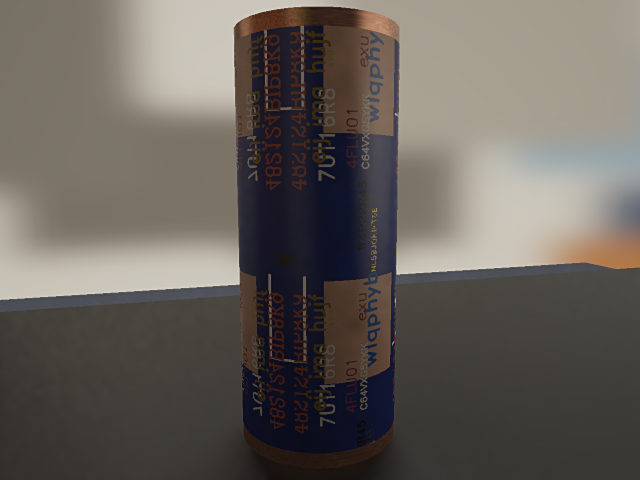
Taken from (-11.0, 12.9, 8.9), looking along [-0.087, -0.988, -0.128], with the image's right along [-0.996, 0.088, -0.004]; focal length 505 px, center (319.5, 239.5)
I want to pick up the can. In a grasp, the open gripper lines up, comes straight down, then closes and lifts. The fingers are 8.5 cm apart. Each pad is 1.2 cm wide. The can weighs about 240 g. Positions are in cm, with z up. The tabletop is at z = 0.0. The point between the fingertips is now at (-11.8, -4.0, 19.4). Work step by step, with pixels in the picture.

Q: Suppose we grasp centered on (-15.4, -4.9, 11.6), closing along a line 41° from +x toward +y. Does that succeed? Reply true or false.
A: Open fingertips: (315, 80) and (460, 107)
Their height above the table: 11.6 cm
Way in: a finger hits the can at (329, 7).
Answer: false
